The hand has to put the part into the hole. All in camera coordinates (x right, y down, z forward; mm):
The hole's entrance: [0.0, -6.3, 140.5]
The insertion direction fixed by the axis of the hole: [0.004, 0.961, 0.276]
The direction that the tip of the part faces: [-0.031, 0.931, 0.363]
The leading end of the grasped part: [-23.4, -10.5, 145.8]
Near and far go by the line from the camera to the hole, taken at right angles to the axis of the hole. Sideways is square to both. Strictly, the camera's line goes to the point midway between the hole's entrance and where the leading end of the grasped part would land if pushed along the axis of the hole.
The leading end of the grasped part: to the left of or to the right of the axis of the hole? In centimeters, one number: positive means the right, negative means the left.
-2.28
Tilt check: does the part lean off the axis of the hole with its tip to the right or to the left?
Left
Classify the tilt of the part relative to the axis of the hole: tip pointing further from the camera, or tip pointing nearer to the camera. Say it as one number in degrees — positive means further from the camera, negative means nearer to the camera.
+5
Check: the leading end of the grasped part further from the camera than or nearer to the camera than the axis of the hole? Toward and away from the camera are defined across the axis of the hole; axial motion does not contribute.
Further
